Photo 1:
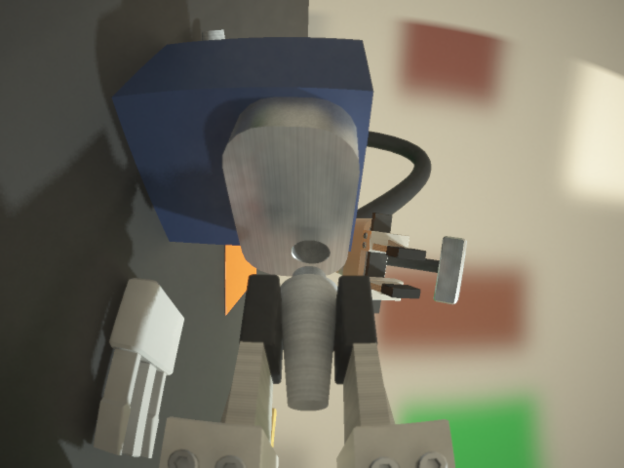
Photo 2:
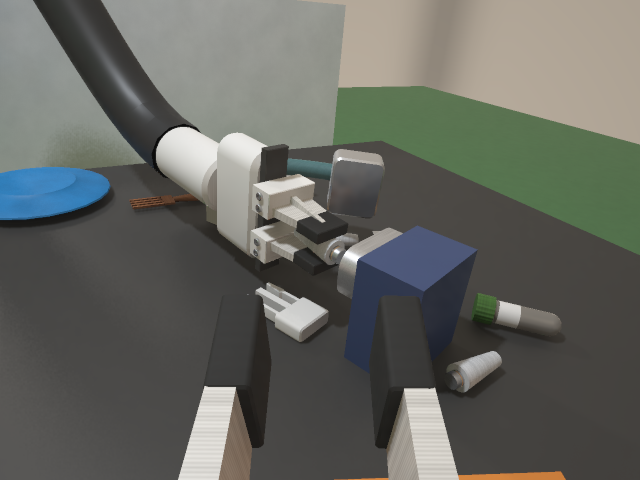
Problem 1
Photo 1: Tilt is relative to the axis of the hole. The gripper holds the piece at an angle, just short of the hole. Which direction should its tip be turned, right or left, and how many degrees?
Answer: Right, 2.9 degrees
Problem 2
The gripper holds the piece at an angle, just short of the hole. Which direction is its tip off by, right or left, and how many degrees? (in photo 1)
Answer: Left, 2.9 degrees
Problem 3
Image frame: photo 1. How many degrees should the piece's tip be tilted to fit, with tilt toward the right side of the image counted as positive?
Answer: 2.9°
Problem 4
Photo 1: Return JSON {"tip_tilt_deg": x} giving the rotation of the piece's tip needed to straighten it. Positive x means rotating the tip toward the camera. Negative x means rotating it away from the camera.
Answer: {"tip_tilt_deg": 5.1}
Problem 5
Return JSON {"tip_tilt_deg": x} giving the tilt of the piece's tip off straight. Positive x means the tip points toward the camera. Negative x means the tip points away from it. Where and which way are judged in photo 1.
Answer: {"tip_tilt_deg": -5.1}
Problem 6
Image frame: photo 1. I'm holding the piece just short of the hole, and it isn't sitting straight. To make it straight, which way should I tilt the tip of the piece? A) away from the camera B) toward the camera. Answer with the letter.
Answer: B
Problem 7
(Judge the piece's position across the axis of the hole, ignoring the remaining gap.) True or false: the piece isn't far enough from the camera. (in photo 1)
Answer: False
